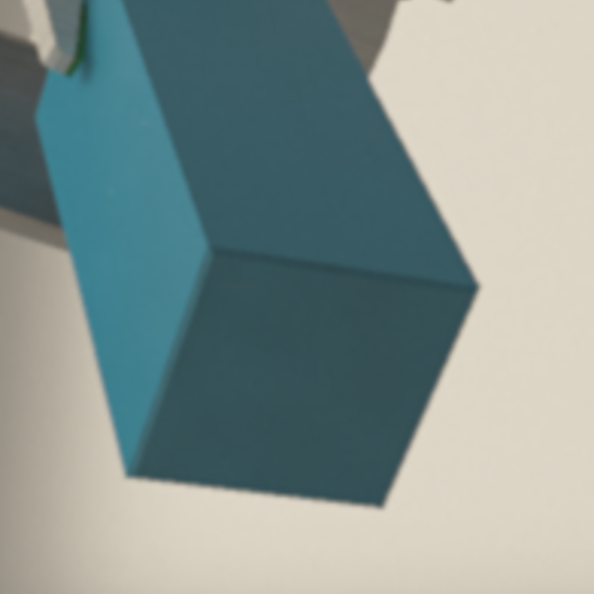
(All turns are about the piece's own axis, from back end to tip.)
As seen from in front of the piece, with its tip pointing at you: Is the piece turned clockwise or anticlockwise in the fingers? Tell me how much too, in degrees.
anticlockwise, 9 deg
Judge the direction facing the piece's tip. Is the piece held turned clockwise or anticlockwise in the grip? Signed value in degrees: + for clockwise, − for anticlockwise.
-9
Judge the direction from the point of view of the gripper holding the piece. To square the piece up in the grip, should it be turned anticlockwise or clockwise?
anticlockwise
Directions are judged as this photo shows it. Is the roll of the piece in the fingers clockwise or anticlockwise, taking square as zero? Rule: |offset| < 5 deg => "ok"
anticlockwise
